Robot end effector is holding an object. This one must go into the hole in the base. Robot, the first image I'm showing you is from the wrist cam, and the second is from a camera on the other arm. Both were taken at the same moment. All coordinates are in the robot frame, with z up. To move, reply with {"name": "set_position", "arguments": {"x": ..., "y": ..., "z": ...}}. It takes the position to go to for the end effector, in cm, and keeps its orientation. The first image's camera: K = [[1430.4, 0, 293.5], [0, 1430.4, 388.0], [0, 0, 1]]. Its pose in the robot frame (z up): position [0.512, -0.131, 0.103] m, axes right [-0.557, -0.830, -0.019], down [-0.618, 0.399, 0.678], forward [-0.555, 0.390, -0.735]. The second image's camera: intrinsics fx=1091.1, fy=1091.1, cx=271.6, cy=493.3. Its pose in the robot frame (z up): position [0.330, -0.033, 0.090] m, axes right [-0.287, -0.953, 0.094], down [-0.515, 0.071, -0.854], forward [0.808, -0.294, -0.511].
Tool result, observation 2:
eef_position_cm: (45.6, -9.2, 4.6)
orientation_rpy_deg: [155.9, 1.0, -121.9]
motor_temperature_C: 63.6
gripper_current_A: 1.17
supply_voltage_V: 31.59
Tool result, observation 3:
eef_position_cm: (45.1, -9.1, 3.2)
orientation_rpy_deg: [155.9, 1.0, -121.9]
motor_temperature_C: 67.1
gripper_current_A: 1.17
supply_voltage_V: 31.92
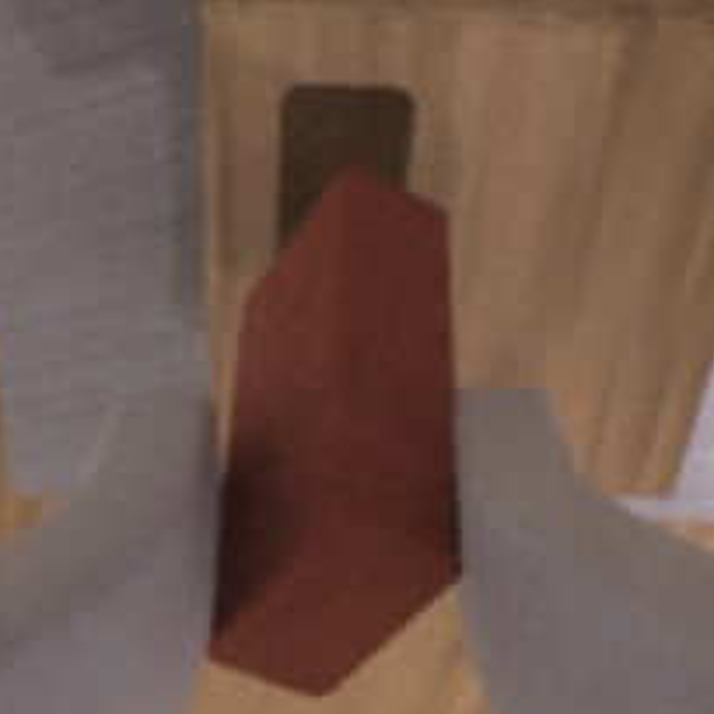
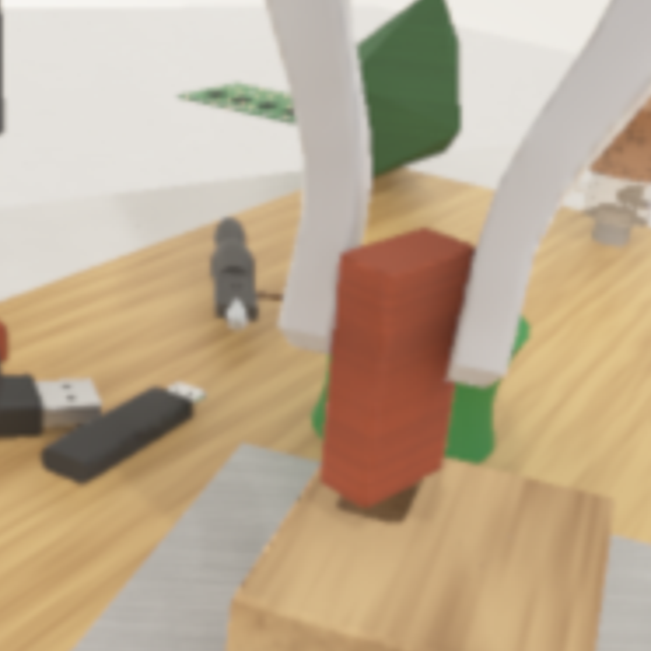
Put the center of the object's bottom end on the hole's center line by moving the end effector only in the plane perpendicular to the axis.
{"name": "set_position", "arguments": {"x": 45.4, "y": -9.3, "z": 3.2}}
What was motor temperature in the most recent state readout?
67.1 C
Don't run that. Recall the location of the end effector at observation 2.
(45.6, -9.2, 4.6)
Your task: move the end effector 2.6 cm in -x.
{"name": "set_position", "arguments": {"x": 42.5, "y": -9.1, "z": 3.2}}
